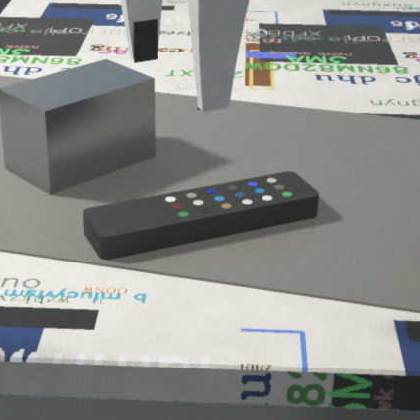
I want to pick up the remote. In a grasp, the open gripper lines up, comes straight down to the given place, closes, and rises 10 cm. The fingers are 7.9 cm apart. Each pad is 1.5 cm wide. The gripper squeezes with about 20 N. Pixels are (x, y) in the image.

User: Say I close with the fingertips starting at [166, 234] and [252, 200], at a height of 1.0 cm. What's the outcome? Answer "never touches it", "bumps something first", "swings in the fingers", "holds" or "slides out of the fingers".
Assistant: bumps something first
